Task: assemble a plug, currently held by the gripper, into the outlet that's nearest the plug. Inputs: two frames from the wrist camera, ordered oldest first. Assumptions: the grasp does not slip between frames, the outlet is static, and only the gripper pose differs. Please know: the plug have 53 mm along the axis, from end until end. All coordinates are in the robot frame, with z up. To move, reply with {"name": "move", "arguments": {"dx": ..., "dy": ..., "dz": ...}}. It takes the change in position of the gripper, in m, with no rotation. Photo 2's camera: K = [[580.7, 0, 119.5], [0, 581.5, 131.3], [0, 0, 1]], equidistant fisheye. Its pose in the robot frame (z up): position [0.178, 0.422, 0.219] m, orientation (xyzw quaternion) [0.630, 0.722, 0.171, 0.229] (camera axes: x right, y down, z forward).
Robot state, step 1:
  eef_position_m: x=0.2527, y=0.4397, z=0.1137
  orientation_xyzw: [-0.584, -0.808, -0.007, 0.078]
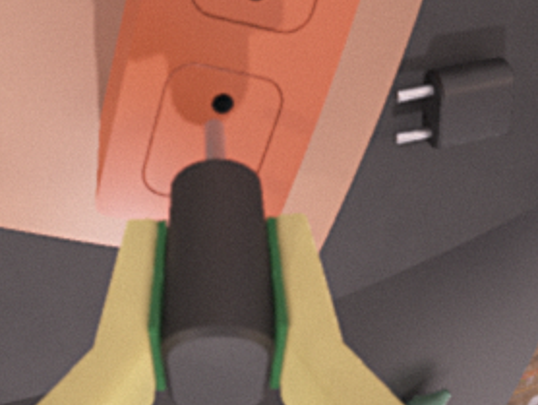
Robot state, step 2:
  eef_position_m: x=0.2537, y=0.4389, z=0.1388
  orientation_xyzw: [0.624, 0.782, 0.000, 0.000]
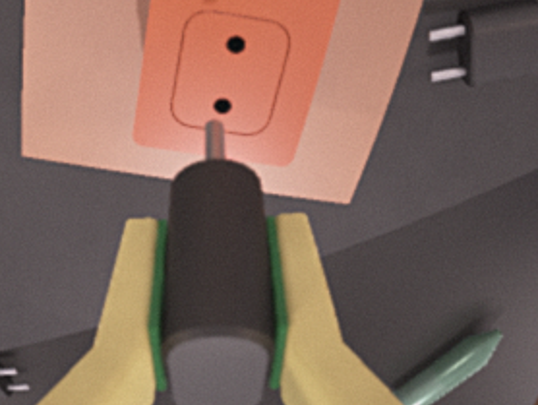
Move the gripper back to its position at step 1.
{"name": "move", "arguments": {"dx": -0.0010, "dy": 0.0008, "dz": -0.0251}}
